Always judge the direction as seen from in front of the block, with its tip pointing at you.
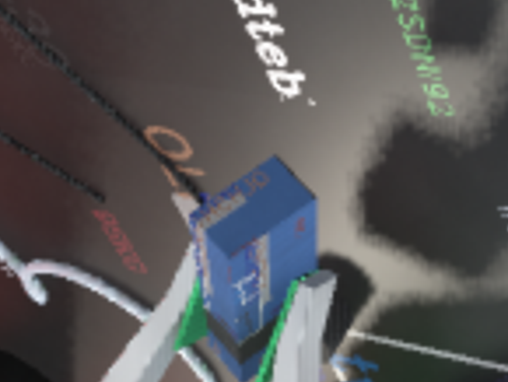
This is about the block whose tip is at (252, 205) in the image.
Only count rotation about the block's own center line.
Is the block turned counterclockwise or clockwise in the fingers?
Clockwise
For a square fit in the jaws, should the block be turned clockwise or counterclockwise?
Counterclockwise
